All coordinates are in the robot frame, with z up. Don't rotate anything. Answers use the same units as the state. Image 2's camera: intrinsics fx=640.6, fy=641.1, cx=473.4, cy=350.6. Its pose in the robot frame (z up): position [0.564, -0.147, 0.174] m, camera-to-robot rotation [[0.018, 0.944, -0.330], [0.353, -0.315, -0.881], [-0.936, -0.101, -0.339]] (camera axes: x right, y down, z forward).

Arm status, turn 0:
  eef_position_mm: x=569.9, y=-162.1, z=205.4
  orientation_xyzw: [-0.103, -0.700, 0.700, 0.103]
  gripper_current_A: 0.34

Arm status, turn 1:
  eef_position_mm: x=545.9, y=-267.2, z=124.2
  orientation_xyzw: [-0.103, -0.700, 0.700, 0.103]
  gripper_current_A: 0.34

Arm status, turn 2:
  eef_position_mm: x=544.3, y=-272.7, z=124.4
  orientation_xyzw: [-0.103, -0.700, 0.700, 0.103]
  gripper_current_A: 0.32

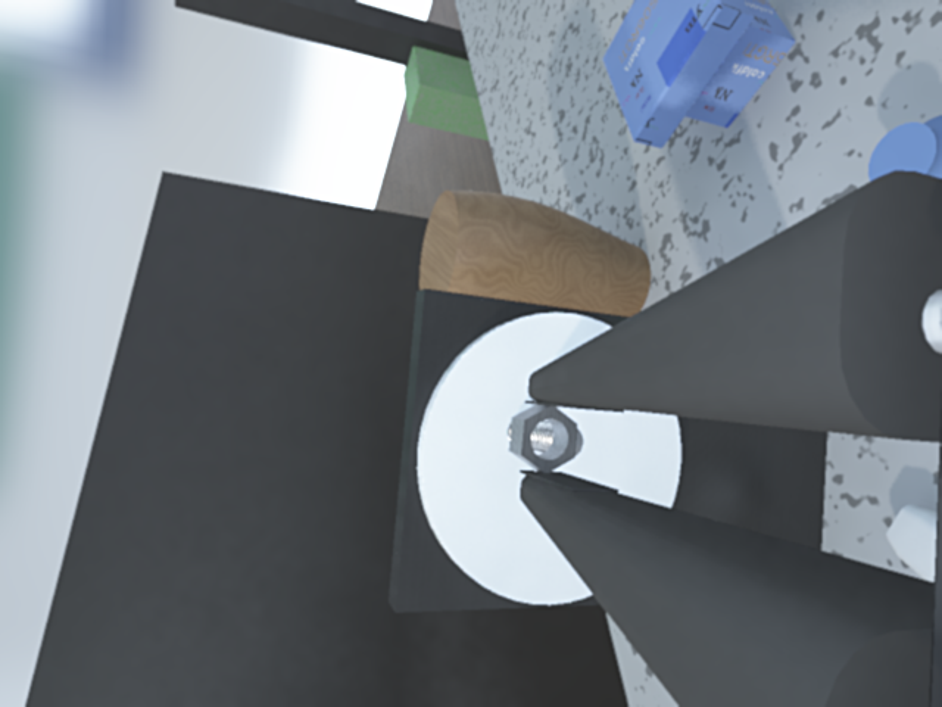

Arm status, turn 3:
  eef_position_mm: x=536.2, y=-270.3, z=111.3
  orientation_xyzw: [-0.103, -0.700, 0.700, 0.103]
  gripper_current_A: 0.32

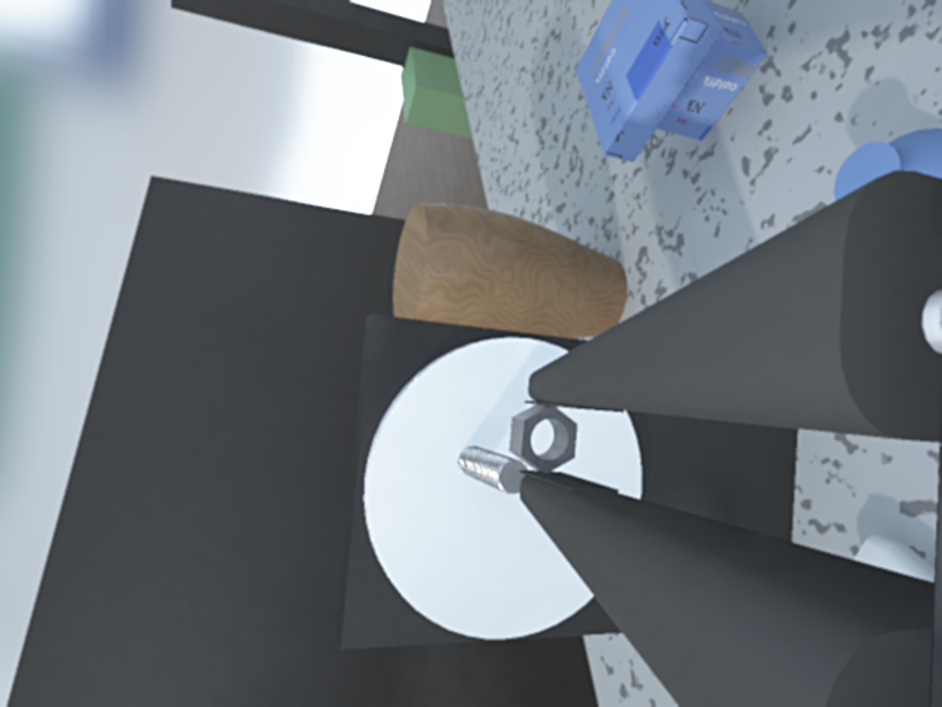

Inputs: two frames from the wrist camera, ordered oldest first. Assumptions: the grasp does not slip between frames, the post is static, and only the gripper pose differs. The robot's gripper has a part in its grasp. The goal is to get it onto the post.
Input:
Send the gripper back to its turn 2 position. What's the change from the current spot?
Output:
x=8.1, y=-2.4, z=13.1
